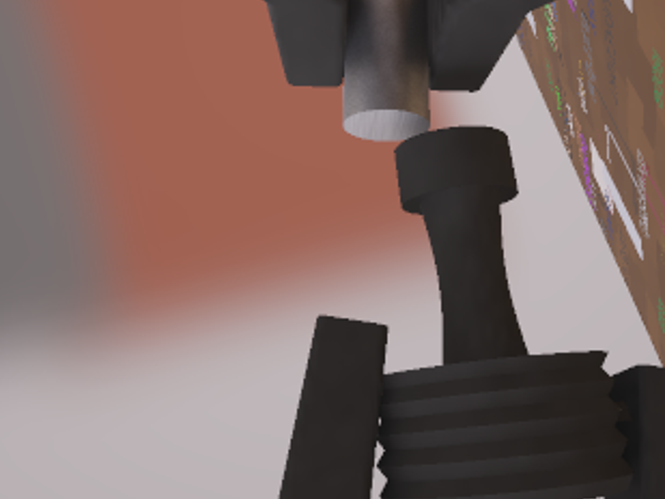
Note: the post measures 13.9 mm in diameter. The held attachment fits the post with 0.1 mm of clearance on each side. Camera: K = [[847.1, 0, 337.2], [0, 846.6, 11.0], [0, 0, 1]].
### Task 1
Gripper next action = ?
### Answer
Tilt the held attachment's rear end 7° to the left and 3° toward the viewer, pivoting on its leading end. Shift the held attachment 10.1 mm to the left and 2.3 mm toward the viewer. Then push it straight on.
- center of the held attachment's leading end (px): (450, 144)
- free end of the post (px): (386, 126)
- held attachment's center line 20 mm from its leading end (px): (471, 273)
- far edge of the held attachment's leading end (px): (448, 159)
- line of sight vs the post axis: 69°
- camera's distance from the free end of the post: 13.6 cm
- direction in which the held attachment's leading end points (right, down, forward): [-0.09, -0.89, 0.44]
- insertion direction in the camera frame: [0.03, -0.88, 0.48]
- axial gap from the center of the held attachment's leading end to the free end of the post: 2.2 mm
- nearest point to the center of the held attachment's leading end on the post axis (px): (386, 139)
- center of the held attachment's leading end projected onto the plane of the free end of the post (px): (450, 131)
